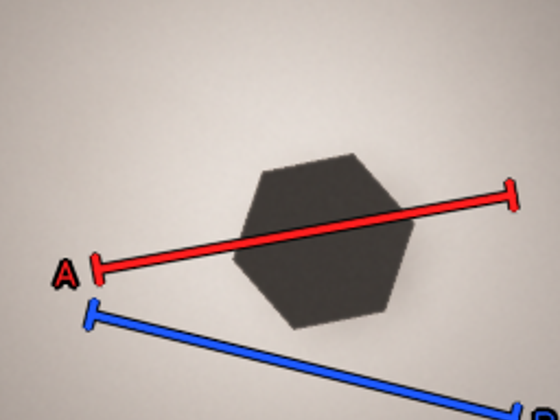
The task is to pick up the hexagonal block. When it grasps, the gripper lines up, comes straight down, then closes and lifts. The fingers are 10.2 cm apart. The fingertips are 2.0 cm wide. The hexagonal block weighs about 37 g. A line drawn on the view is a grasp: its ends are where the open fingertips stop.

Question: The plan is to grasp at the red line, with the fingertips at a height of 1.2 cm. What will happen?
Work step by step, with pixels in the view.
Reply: Open fingertips: [97, 269] and [511, 195]
Way in: clear.
The fingers overlap it by 3.0 cm from their tips.
Width at the pads: 3.8 cm
Once gripped, the pads press on it head-on.
Weight: about 37 g
Center of mass: [325, 241], 0.3 cm horizontally from the middle of where it's gripped
The pads can hold that.
Answer: It's held firmly, and lifts cleanly.
